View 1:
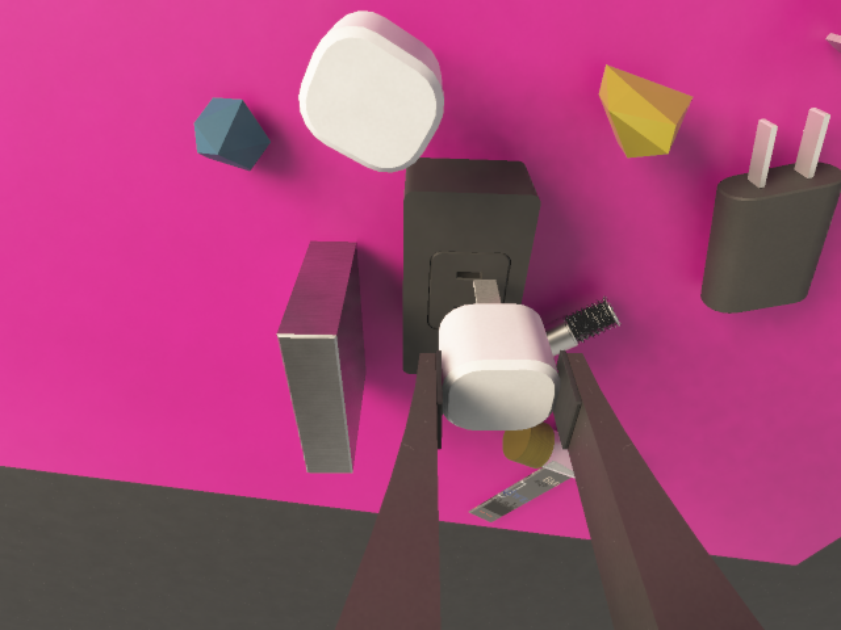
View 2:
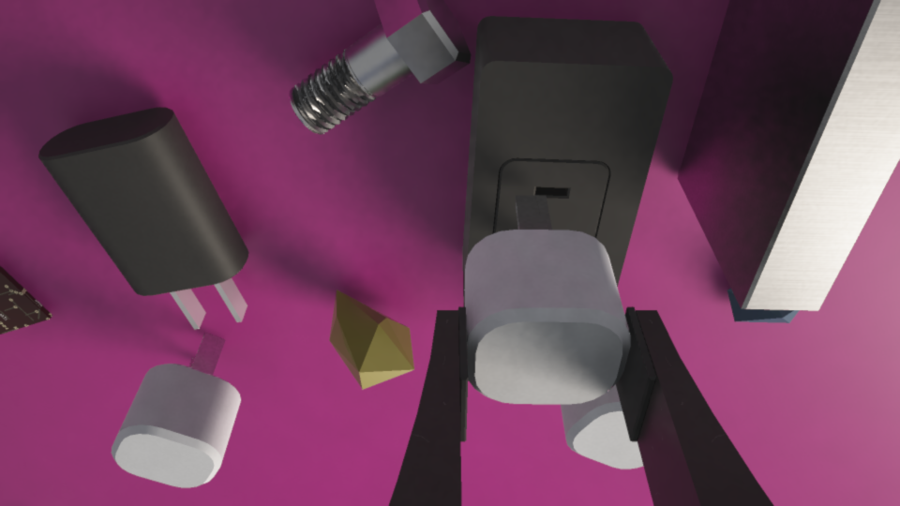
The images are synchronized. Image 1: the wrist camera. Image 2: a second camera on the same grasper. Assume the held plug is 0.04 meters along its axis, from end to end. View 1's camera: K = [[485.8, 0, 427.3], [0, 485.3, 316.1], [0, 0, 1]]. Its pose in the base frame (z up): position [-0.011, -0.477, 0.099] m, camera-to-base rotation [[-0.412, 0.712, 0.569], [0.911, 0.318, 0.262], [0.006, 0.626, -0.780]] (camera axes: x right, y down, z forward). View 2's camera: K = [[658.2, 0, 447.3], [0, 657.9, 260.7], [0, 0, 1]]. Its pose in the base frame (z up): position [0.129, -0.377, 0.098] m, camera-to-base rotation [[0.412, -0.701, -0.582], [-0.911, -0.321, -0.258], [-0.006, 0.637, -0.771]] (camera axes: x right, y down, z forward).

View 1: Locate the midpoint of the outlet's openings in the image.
[467, 293]
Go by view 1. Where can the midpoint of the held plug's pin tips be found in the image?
[482, 298]
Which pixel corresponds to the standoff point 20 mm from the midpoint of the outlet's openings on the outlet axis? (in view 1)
[472, 338]
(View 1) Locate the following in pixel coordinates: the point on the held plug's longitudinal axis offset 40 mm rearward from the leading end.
[500, 401]
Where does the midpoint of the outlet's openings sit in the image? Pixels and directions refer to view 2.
[547, 217]
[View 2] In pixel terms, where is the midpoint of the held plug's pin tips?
[527, 221]
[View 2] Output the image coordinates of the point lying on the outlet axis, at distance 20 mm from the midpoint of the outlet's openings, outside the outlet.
[559, 277]
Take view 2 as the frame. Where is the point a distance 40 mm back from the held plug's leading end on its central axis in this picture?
[547, 364]
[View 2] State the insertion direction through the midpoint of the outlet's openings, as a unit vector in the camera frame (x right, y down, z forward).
[0.01, -0.64, 0.77]
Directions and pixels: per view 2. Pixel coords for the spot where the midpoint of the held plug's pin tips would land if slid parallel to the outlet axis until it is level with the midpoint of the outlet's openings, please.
[527, 216]
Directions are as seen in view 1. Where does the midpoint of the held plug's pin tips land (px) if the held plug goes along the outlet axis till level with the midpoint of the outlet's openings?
[482, 294]
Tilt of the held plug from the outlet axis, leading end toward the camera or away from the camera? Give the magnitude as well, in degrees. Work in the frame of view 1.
away, 0.4 deg
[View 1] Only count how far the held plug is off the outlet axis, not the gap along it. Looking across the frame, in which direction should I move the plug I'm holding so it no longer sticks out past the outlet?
To the left.
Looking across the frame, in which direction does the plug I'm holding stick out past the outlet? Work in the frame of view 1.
To the right.
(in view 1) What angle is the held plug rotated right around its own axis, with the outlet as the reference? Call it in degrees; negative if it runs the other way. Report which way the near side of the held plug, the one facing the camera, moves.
-2.1
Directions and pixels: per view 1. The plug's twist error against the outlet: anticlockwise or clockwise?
The twist error is anticlockwise.
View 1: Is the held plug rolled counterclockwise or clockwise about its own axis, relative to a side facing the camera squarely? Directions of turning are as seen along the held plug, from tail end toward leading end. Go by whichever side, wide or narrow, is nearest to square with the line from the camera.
clockwise
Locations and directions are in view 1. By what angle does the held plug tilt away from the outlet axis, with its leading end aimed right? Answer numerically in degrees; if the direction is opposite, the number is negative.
-0.5
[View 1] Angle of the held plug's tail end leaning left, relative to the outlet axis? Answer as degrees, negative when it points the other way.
-0.5
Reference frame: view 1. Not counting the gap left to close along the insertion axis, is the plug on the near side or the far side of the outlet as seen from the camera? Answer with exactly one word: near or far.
far
